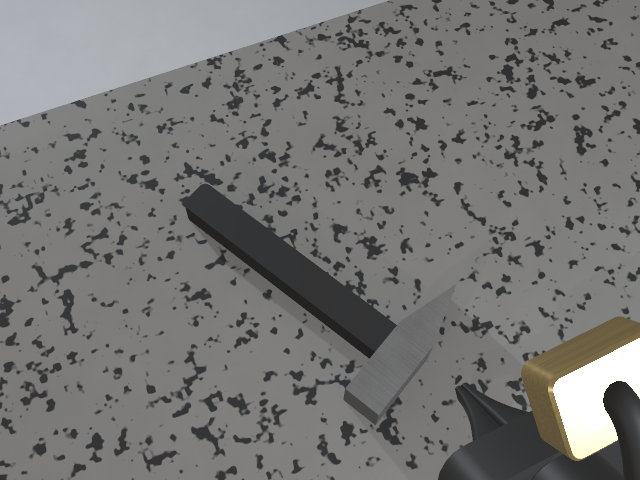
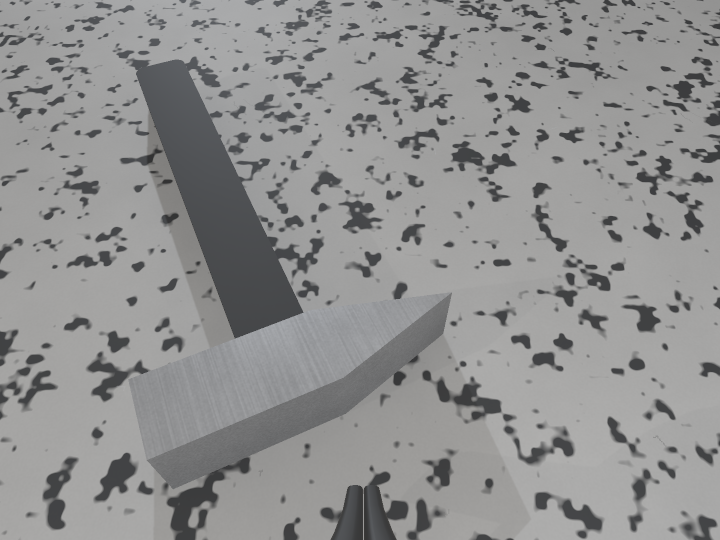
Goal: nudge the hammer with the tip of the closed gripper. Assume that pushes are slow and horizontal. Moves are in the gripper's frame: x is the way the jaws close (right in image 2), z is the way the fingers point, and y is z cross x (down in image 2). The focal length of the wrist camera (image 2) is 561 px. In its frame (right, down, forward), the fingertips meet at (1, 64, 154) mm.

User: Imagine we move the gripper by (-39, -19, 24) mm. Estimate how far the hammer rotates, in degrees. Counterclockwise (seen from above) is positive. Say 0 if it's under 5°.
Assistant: -18

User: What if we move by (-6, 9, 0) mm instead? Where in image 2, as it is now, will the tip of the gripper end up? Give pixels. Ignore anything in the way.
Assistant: (341, 528)

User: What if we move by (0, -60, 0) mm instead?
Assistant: (362, 289)

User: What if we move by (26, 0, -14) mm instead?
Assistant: (466, 534)
